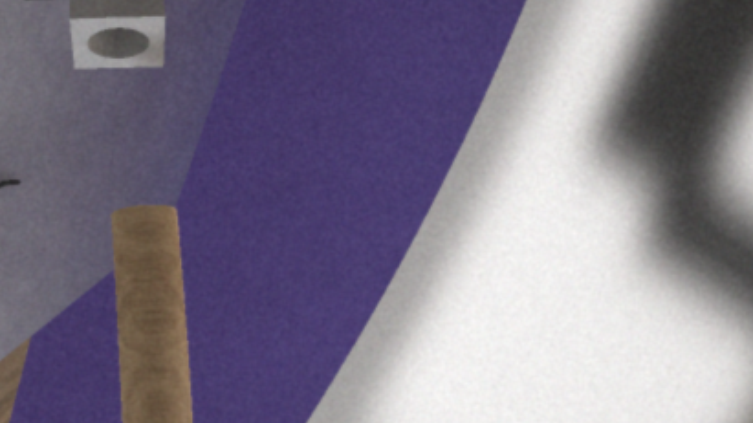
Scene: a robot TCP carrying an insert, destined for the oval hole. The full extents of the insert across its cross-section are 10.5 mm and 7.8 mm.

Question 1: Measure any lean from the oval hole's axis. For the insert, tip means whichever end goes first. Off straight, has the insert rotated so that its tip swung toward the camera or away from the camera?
Toward the camera
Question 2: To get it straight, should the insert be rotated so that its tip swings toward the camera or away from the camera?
Away from the camera
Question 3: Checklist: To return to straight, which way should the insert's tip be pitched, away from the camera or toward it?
The tip should be pitched 11° away from the camera.
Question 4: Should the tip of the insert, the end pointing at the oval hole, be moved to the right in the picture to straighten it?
Yes
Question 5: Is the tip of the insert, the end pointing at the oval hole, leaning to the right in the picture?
No
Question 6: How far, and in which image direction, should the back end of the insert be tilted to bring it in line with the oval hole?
3° to the left
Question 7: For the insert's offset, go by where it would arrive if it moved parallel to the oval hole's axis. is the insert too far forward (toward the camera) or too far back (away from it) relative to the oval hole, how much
too far back, 6.8 mm
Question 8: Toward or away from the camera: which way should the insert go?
Toward the camera
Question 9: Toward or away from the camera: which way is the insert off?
Away from the camera
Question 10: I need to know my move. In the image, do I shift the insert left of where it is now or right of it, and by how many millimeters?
Left of it, 3.2 mm
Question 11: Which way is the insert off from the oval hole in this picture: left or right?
right
